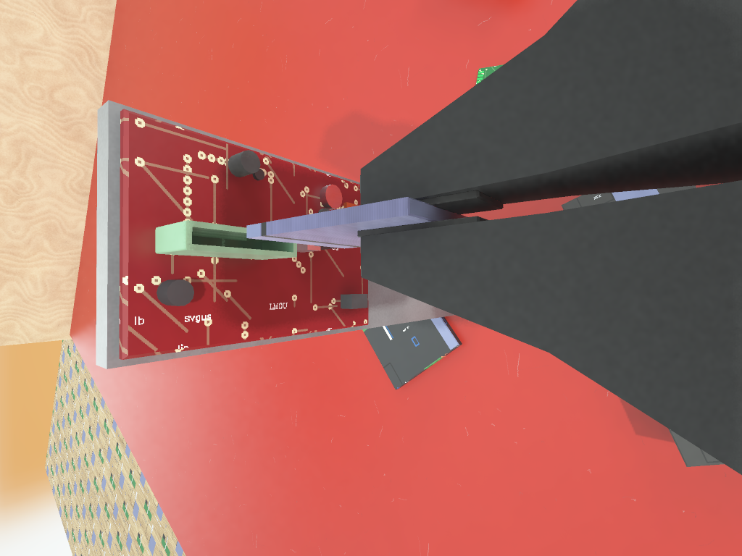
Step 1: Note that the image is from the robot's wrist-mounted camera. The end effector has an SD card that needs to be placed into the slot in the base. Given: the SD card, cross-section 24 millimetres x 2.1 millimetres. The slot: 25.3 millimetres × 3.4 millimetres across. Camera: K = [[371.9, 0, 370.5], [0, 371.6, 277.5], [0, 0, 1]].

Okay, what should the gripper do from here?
Move the SD card 0.9 mm up in the image and 0.6 mm farther from the camera. Then guide it straight in.
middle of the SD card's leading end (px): (301,238)
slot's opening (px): (248,241)
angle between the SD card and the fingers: 0 deg
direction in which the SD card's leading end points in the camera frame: [-0.78, 0.02, 0.62]
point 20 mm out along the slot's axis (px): (310,232)
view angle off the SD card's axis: 42 deg
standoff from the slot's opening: 17.9 mm
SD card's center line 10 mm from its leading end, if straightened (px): (339,233)
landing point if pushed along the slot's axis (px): (247,245)
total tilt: 0 deg
